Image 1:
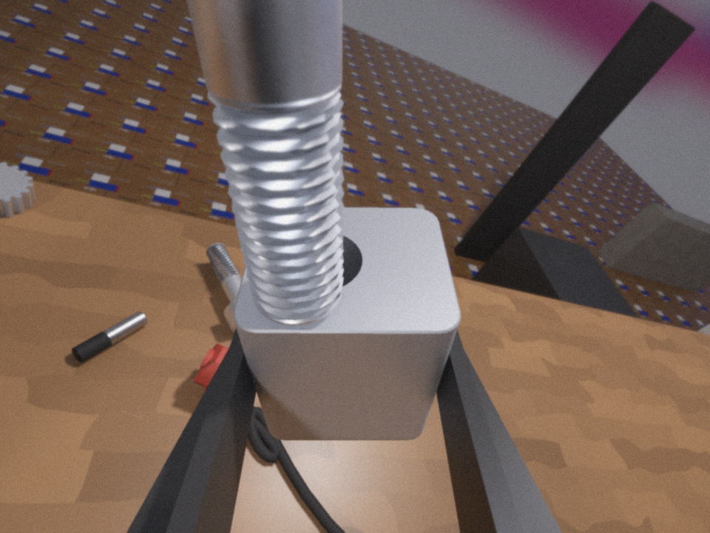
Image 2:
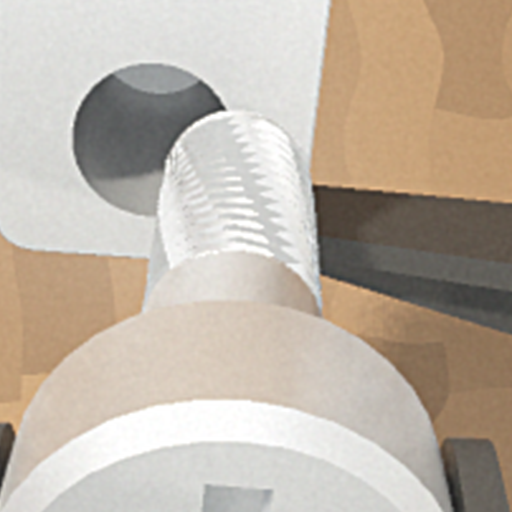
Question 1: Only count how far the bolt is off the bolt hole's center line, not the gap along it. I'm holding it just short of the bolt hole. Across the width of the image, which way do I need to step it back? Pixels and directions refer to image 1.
To the right.
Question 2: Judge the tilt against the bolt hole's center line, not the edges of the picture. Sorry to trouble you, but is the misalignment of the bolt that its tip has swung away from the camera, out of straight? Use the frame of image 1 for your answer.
No
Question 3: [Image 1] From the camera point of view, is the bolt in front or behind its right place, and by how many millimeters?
In front, 9 mm
